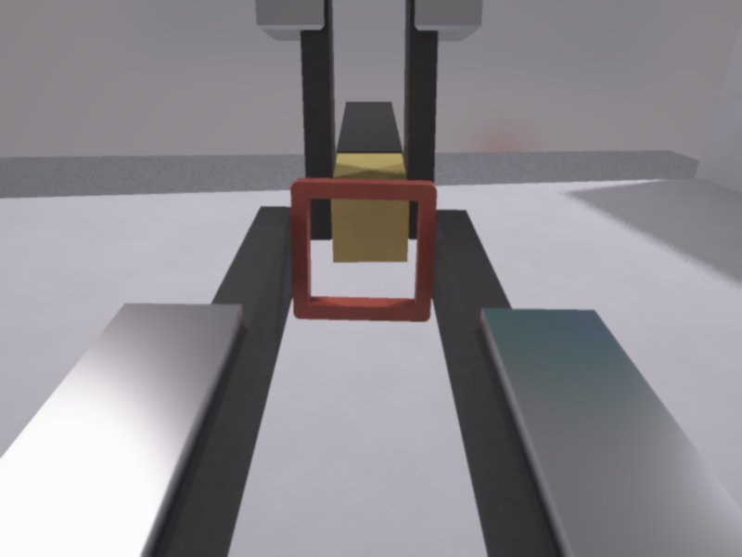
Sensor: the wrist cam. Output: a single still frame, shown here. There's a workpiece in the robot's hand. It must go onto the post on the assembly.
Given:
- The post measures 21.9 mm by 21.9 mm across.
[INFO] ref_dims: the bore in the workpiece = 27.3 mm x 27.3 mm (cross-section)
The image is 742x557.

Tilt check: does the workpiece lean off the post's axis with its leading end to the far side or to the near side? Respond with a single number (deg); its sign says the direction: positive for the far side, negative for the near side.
8
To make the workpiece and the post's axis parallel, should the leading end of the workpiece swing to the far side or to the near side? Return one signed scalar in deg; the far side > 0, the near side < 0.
-8
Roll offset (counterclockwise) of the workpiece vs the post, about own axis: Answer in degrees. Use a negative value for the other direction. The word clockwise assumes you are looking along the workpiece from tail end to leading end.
-1
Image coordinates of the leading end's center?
(363, 247)
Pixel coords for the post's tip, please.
(370, 227)
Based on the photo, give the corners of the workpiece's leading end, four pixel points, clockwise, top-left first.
(294, 177), (435, 180), (428, 312), (296, 309)
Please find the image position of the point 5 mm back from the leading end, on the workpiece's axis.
(363, 252)
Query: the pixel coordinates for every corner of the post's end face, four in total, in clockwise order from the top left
(330, 190), (409, 190), (407, 262), (333, 262)
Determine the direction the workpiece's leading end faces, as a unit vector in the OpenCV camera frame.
[0.00, -0.31, 0.95]
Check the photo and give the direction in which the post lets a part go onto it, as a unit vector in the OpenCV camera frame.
[-0.02, -0.43, 0.90]
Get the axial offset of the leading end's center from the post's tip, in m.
0.0168 m
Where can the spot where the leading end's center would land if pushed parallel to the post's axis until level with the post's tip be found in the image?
(363, 224)
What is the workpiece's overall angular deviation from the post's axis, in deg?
8°
